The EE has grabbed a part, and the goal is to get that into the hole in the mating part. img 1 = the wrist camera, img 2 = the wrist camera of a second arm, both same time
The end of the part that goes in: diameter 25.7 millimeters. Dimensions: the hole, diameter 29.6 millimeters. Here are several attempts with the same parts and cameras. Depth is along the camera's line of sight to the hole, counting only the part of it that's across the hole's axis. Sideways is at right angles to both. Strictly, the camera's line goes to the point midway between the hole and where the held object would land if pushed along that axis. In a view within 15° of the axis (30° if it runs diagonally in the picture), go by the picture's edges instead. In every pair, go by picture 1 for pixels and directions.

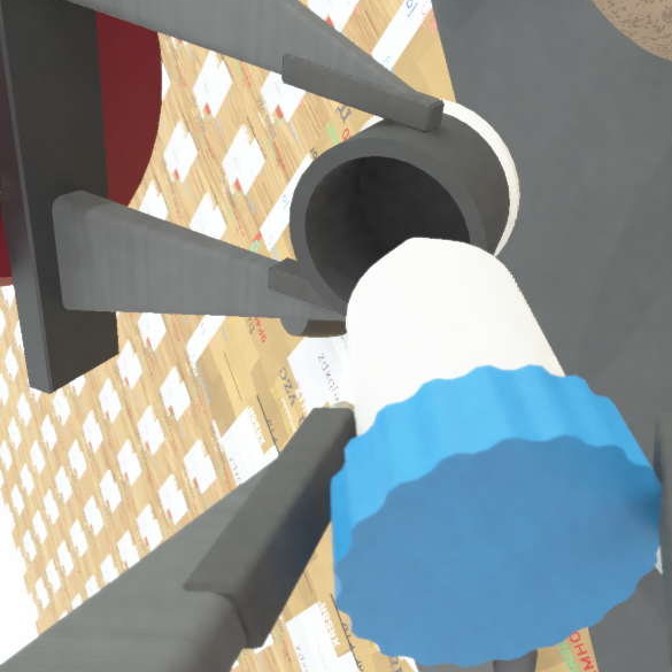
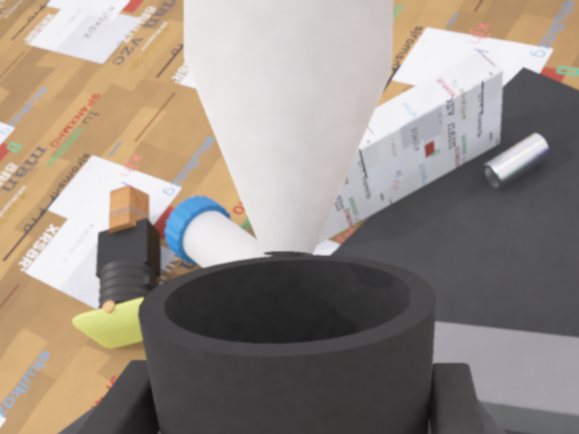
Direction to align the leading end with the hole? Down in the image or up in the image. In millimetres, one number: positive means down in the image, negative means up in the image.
-1
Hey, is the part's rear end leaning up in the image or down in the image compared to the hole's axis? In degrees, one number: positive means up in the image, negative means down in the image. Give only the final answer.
-6
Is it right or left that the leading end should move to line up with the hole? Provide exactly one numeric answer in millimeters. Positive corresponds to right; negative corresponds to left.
-6
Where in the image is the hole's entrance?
(387, 244)

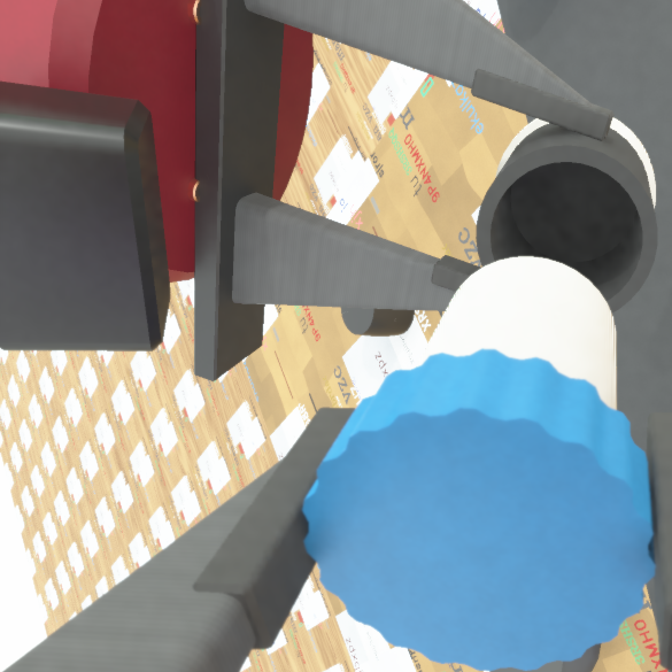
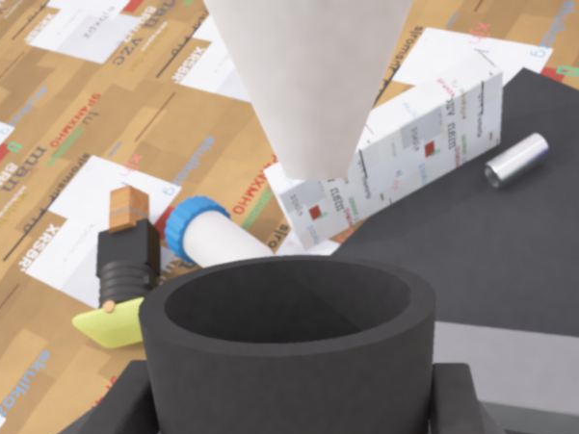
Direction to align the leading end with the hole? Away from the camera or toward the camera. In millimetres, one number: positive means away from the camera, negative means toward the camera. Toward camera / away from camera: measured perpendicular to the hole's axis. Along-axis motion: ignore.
-4
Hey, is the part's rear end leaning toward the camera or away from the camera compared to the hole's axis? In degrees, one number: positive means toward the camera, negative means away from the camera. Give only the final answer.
0
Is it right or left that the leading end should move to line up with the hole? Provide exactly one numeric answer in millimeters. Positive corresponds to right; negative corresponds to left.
2
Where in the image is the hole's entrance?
(565, 241)

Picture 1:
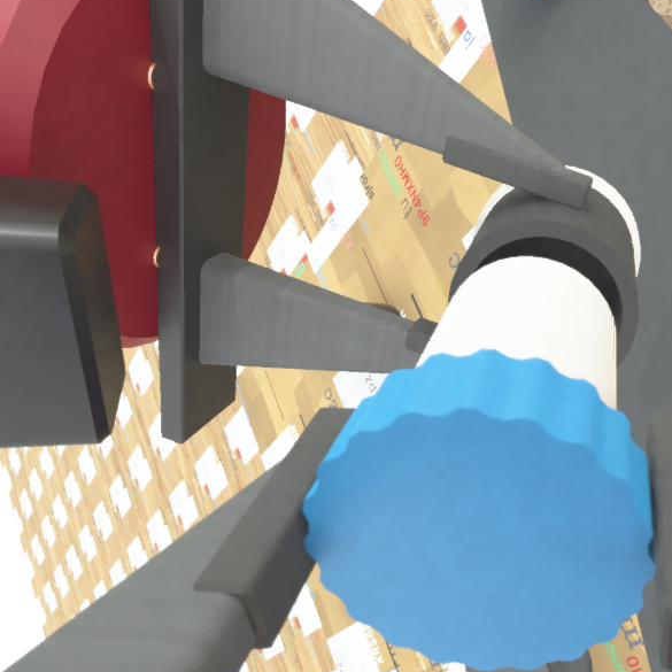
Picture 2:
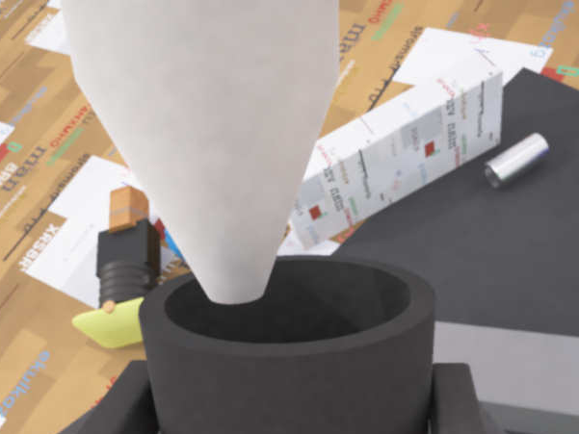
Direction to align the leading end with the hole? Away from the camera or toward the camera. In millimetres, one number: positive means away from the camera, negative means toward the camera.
6
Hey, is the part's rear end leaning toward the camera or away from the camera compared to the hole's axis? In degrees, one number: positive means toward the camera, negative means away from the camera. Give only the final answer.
0
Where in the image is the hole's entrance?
(542, 315)

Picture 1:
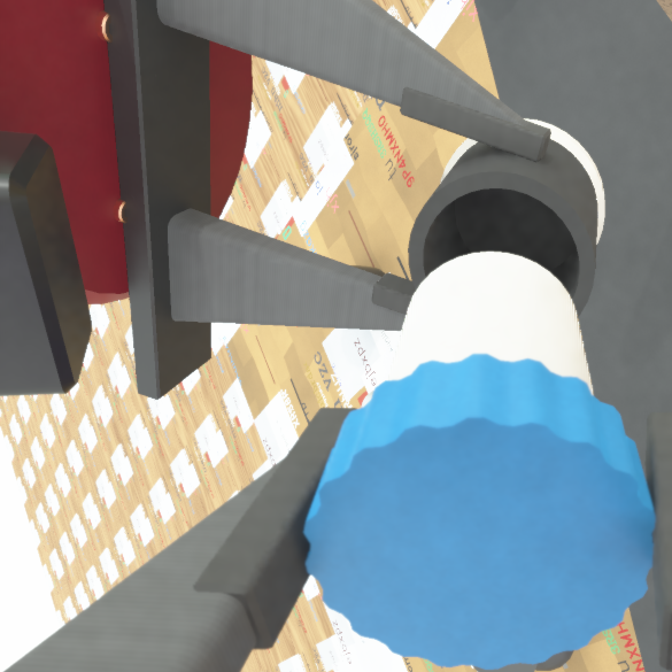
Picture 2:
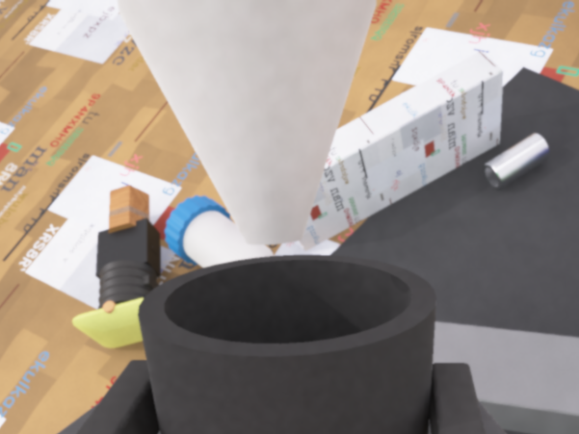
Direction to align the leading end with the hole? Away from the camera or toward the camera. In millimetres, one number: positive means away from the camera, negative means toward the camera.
1
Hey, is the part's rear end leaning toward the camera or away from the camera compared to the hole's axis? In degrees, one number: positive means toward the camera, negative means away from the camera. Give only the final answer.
4
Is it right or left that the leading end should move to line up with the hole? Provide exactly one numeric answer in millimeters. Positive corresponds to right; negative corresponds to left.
1
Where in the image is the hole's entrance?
(500, 268)

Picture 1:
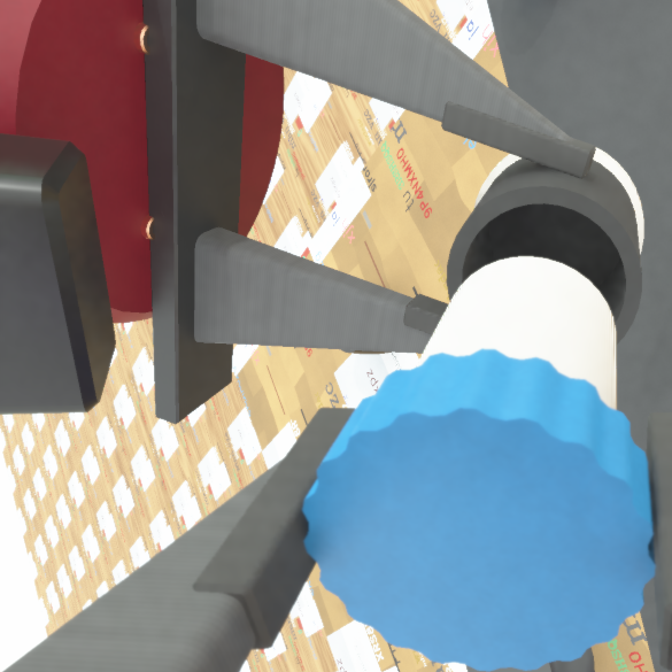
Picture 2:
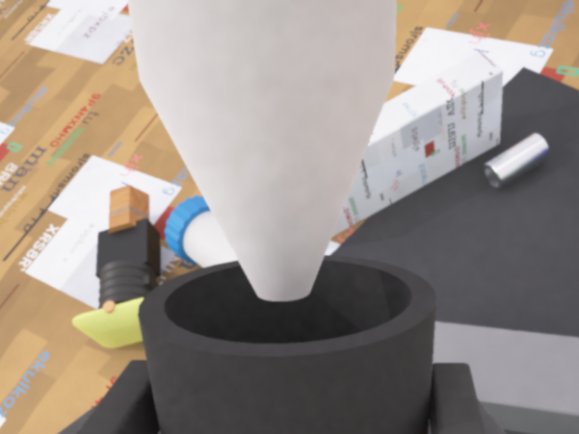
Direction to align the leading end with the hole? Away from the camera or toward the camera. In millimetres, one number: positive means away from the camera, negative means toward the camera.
1
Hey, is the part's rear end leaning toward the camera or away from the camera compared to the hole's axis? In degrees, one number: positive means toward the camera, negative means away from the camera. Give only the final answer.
0
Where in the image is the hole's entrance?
(543, 287)
